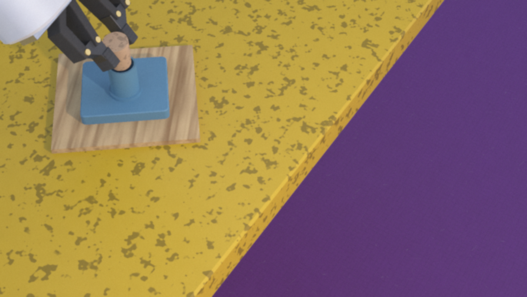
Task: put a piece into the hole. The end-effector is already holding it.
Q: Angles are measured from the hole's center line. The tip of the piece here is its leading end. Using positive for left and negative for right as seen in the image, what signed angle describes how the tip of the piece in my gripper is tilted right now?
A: -4°

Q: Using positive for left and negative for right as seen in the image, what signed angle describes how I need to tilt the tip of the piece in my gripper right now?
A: 4°

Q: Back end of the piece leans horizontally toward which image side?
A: Left

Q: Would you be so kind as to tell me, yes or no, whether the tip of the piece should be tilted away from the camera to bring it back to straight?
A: No

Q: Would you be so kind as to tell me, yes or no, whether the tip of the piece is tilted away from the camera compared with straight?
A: Yes
